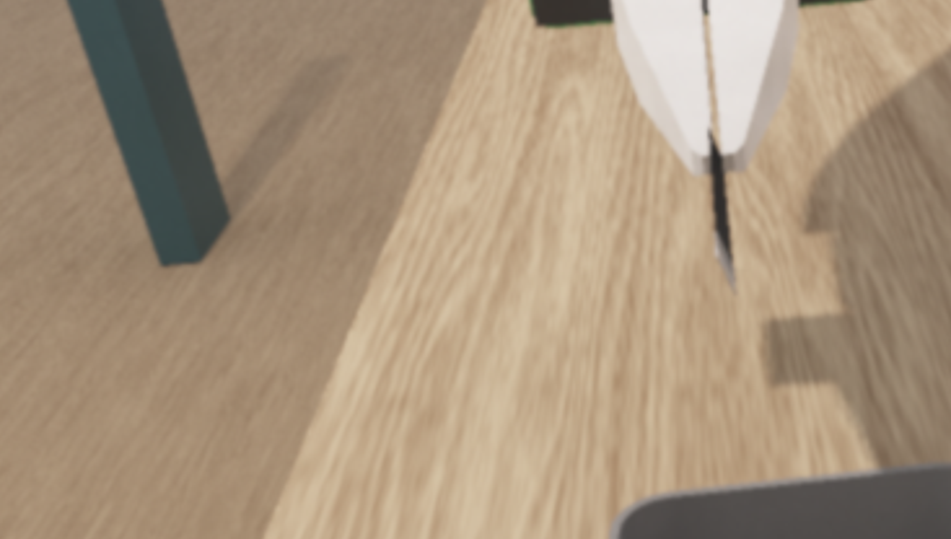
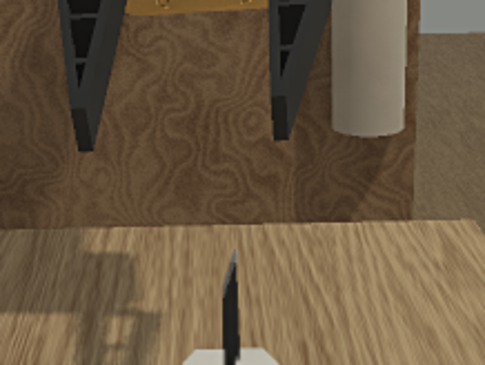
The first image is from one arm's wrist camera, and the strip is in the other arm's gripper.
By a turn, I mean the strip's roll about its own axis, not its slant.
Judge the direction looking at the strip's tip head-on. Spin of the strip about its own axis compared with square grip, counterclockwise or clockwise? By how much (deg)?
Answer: Counterclockwise, 19°
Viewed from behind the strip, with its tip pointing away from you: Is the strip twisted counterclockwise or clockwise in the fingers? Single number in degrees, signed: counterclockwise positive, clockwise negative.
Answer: -19
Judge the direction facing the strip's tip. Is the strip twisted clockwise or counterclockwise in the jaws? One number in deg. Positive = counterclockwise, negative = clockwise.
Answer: 19
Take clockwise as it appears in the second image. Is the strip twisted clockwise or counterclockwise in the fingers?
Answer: Clockwise
